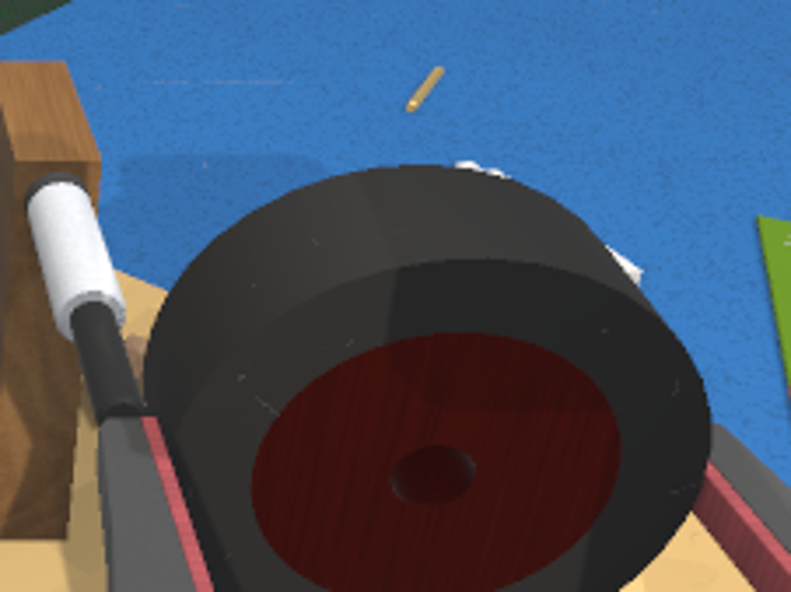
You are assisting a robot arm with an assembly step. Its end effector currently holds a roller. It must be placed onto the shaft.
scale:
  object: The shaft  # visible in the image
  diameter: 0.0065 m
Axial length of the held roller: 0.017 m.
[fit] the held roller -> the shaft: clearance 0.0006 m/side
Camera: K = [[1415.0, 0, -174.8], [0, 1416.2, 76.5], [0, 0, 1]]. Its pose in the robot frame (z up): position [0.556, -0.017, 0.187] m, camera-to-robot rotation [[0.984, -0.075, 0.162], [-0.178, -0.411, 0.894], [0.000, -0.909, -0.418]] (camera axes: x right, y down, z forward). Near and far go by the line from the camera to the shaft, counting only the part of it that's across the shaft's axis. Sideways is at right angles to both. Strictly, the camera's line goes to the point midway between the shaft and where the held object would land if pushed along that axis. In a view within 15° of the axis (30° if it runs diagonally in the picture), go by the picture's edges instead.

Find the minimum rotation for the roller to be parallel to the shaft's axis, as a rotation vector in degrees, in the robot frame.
[-2, 0, 3]

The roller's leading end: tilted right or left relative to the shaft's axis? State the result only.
right

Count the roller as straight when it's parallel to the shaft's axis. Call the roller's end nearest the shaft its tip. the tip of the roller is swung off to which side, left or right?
right

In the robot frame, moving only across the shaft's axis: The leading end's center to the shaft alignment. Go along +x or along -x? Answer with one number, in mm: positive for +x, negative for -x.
-20.9

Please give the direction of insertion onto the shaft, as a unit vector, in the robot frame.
[0.18, 0.98, 0.00]

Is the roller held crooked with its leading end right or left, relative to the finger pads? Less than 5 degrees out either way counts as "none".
none

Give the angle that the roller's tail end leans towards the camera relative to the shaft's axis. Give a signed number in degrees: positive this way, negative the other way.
-1

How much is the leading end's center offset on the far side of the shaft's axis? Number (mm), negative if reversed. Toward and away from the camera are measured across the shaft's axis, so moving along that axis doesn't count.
-12.9

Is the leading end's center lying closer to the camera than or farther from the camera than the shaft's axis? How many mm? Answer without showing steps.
closer, 12.9 mm
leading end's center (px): [380, 364]
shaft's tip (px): [122, 420]
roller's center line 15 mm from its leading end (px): [426, 462]
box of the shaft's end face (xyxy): [101, 403, 143, 437]
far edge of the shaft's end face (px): [129, 435]
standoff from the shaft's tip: 21.2 mm
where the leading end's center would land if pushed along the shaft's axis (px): [317, 257]
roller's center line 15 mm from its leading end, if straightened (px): [435, 457]
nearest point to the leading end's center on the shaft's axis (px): [157, 540]
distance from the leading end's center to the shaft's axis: 32.2 mm
